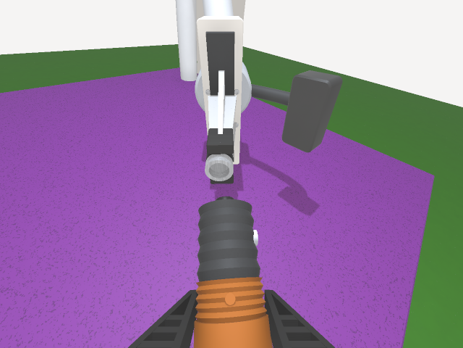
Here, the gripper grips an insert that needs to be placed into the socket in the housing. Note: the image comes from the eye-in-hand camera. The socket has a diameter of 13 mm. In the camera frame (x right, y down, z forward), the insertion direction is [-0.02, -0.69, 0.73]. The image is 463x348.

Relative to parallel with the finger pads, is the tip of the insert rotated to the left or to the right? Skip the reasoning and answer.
Left

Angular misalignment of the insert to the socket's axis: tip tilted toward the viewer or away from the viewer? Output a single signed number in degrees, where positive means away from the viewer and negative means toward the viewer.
-15

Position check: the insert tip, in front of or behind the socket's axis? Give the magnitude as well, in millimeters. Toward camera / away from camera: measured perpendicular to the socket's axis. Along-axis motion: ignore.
Behind, 4.5 mm

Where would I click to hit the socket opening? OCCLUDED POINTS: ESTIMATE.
[219, 171]

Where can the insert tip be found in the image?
[224, 200]

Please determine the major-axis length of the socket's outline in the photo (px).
20 px

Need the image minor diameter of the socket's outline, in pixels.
15 px

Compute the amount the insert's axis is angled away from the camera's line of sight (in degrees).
66 deg

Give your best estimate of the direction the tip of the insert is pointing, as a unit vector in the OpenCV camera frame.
[-0.07, -0.85, 0.52]

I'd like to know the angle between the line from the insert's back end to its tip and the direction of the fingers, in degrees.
59 deg

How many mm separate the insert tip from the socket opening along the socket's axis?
19.7 mm

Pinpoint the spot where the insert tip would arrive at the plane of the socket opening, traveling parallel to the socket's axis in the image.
[225, 176]
